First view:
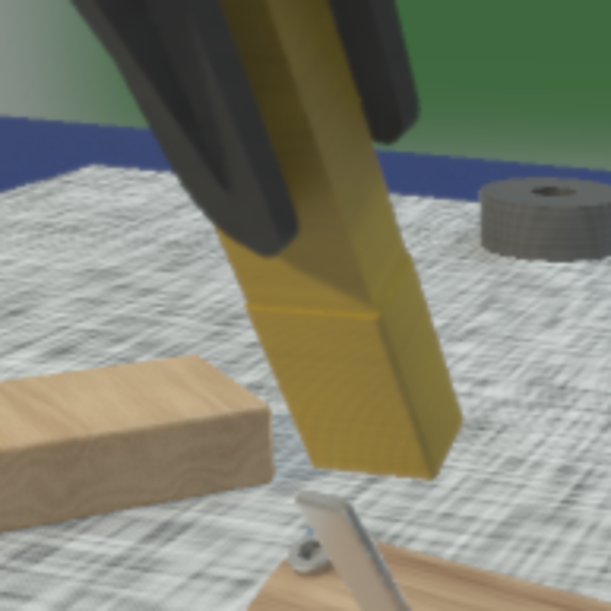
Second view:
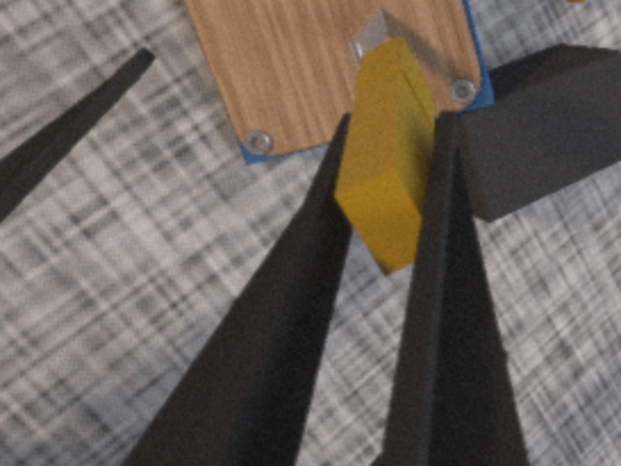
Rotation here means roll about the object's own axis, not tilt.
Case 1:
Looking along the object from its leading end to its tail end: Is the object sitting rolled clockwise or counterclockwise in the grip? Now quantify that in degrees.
Clockwise, 23 degrees

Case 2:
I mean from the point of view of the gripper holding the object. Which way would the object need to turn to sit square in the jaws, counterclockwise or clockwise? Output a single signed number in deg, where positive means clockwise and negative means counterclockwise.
23

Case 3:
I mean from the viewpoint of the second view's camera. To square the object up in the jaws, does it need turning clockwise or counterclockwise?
Clockwise

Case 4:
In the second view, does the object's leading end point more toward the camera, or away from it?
Away
